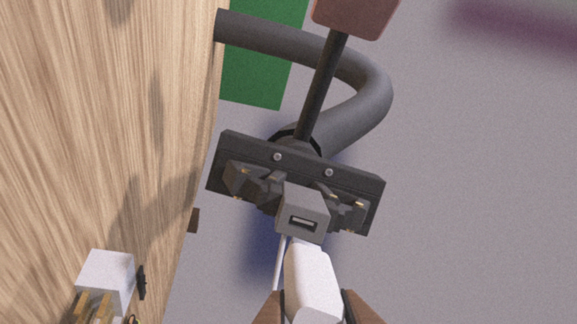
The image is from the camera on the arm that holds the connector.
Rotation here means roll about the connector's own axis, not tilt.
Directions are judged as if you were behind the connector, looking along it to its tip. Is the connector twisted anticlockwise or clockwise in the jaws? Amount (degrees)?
22 deg clockwise
